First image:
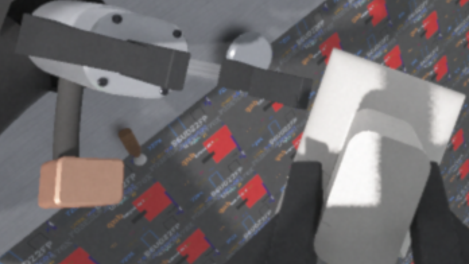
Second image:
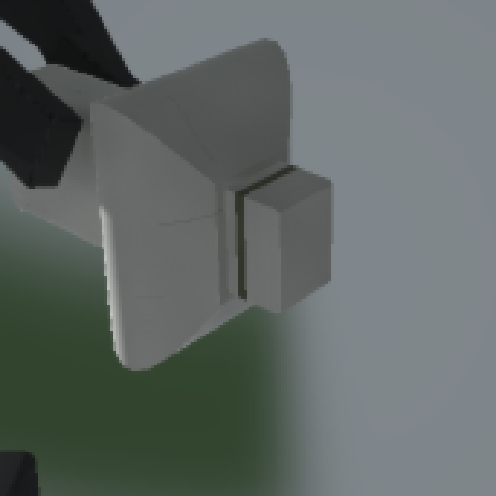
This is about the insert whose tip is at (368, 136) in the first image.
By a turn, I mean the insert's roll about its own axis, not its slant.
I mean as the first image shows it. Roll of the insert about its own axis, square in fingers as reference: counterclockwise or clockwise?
Clockwise

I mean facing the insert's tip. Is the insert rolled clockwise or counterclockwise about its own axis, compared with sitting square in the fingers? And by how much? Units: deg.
20 degrees counterclockwise

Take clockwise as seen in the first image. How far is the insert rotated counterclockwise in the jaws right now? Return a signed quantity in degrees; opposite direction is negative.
-20

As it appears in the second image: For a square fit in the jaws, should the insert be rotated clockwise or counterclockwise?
Clockwise
